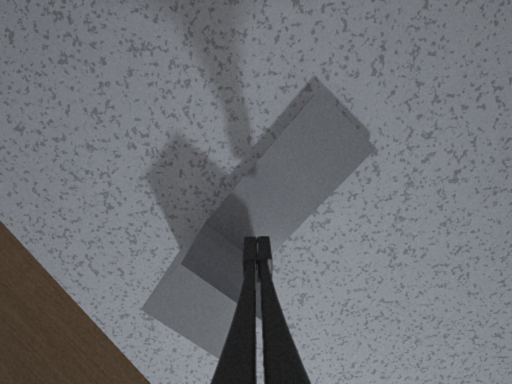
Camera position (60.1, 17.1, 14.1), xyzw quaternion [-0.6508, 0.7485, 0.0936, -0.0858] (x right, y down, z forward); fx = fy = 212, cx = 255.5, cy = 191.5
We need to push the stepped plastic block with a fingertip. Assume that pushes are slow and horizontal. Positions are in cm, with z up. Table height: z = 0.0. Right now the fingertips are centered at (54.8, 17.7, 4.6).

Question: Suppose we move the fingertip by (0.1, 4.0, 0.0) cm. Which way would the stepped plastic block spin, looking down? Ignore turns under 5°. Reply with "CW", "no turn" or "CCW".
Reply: CCW

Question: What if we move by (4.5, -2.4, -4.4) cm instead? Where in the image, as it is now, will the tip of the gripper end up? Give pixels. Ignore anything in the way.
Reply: (283, 145)

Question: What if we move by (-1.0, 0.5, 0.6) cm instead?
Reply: (249, 274)

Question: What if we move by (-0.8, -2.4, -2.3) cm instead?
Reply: (298, 234)

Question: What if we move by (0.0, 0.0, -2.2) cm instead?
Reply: (256, 229)

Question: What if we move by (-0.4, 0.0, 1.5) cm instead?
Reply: (258, 273)

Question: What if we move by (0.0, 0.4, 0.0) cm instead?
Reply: (248, 248)
